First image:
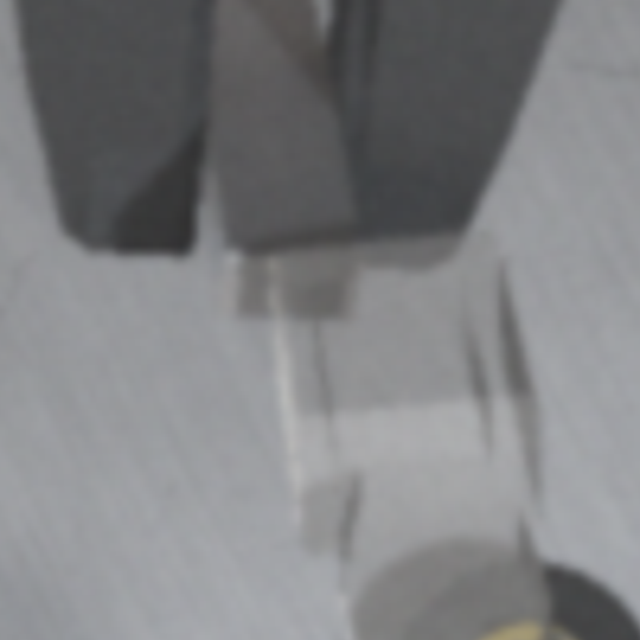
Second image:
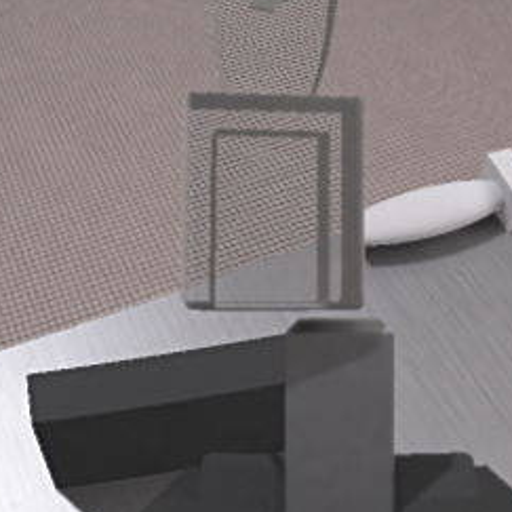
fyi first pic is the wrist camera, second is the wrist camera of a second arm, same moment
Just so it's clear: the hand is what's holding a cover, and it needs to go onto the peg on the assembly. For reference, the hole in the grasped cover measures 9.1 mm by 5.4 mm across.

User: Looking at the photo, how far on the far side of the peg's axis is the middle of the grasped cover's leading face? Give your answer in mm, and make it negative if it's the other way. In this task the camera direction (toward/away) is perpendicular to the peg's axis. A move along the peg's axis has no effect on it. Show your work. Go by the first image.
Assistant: The first image: leading end at (386, 306), peg at (290, 299)
The second image: leading end at (268, 306), peg at (339, 318)
Let g be the gap along the axis, d the offset away from the first image's camera, and s the offset to the right in the first image
s ≈ 5.7 mm
In the first image it looks 1.3 mm out along the axis: 0.6 g + 0.8 d - 0.02 s = 1.3
In the second image it looks 1.0 mm out along the axis: 1.0 g + 0.06 d - 0.02 s = 1.0
Solving: g = 1.1 mm, d = 1.0 mm
Final answer: 1.0

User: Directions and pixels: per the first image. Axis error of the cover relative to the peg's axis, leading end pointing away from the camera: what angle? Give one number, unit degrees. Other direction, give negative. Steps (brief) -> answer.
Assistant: Leading end at (386, 306)
20 mm back along its center line: (426, 514)
If it were straight, that would be at (426, 520)
The difference has a component of 6.0 px toward the camera
At about 13.29 px/mm, that's 6.0 / 13.29 = 0.5 mm
Its rear end leans asin(0.5 / 20) = 1° that way, so its leading end points away from the camera
Final answer: 1

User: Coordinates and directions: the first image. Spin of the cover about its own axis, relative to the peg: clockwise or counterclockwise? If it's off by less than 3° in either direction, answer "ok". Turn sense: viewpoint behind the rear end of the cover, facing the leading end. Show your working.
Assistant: Across its leading end, its midline runs from (274, 318) to (499, 295)
Matched to the peg, that would run from (274, 300) to (497, 312)
So it's rolled about 11° counterclockwise
Final answer: counterclockwise

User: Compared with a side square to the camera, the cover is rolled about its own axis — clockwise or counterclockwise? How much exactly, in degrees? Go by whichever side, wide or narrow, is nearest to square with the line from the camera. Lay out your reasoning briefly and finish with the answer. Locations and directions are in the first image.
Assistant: Across its leading end, its midline runs from (274, 318) to (499, 295)
Square to the camera, that would run from (275, 328) to (498, 285)
So it's rolled about 6° clockwise
Final answer: clockwise, 6°
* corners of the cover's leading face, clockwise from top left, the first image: (268, 249), (497, 227), (500, 361), (279, 384)
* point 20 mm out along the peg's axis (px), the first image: (321, 512)
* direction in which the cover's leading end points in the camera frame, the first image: [-0.11, -0.55, 0.83]
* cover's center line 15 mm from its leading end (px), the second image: (269, 123)
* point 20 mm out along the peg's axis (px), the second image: (338, 78)
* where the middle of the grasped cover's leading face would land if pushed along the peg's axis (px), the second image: (268, 319)
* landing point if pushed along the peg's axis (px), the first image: (384, 296)
